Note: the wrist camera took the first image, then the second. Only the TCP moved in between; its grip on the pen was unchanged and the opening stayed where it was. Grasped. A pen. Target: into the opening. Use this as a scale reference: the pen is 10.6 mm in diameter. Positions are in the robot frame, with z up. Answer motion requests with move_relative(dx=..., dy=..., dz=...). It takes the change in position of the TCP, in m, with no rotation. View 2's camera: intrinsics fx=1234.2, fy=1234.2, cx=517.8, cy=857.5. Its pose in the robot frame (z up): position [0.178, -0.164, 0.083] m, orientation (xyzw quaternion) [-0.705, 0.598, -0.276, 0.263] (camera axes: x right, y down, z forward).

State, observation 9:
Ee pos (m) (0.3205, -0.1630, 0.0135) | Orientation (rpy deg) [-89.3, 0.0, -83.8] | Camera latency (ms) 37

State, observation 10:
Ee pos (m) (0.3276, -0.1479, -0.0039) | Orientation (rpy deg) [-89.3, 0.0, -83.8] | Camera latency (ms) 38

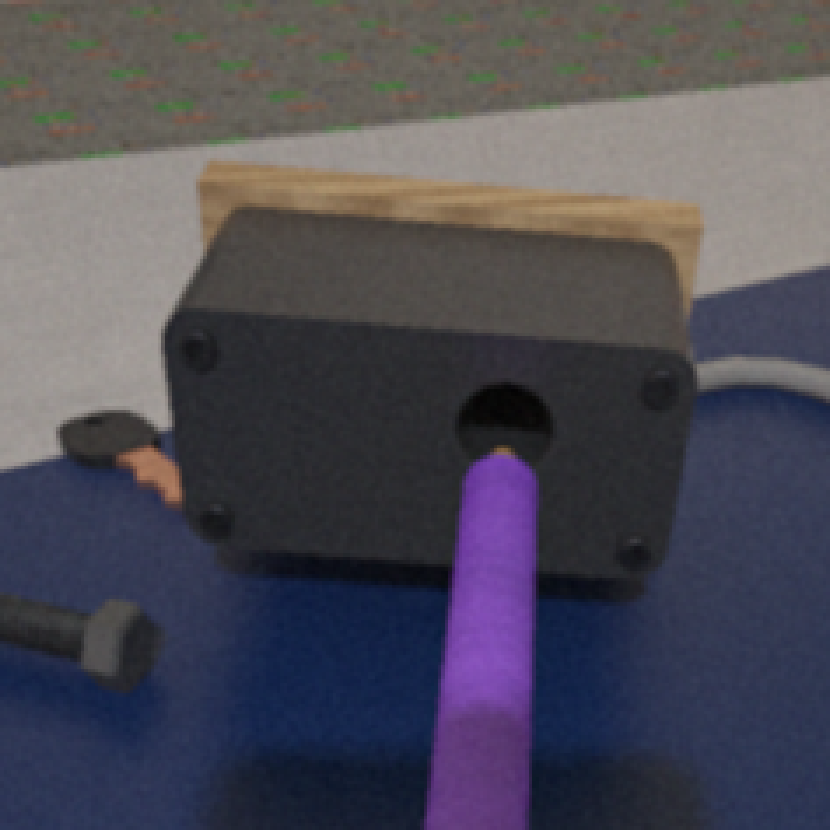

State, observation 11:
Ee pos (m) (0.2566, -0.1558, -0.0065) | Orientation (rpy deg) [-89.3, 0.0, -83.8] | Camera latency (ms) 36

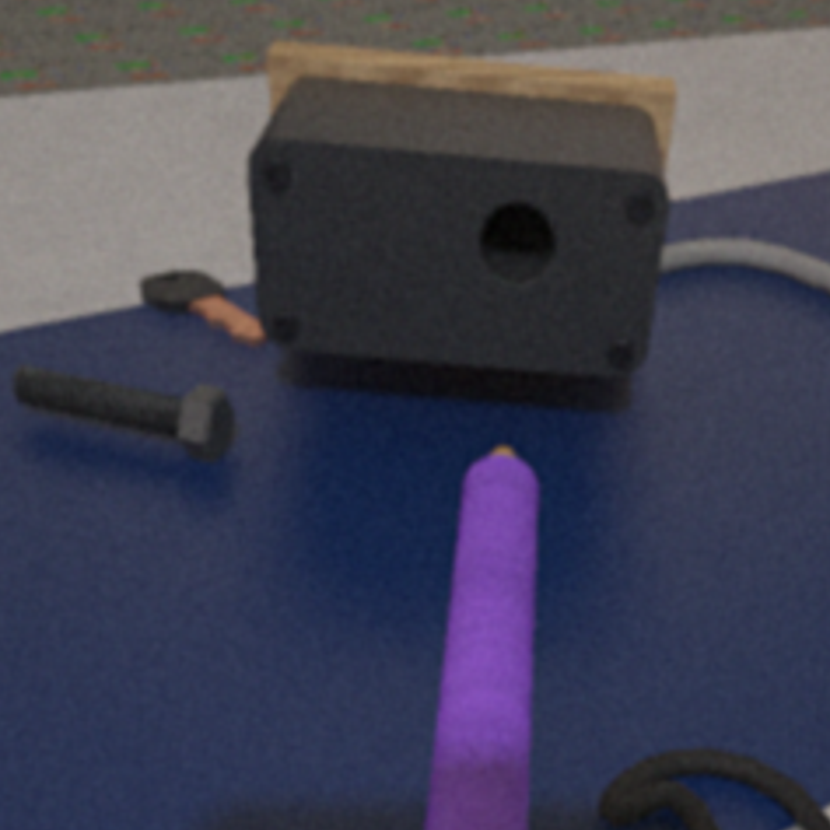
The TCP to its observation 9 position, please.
move_relative(dx=0.0639, dy=-0.0072, dz=0.0200)
